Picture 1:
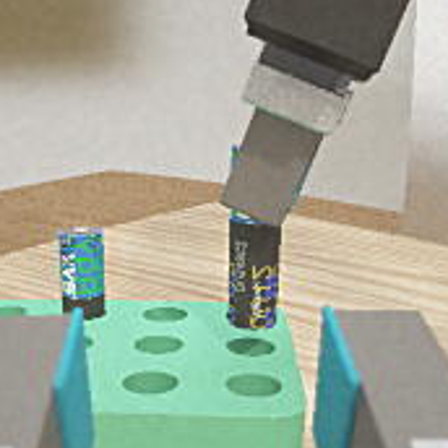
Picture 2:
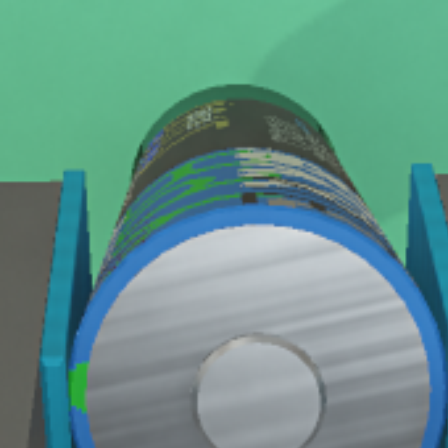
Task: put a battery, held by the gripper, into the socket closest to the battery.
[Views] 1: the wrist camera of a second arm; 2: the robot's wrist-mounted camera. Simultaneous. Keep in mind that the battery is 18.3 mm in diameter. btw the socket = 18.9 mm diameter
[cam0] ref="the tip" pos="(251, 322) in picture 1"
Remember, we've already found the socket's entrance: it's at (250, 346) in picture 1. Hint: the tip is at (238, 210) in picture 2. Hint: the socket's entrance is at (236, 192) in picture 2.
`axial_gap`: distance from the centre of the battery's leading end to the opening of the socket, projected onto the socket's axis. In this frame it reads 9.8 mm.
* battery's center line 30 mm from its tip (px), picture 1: (255, 243)
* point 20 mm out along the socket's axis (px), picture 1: (252, 295)
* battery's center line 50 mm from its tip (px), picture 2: (251, 332)
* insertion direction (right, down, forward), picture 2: [0.00, -0.27, 0.96]
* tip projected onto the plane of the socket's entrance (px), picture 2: (236, 194)
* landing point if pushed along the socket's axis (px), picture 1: (250, 346)
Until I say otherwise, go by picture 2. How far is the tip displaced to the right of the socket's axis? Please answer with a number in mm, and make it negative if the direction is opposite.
0
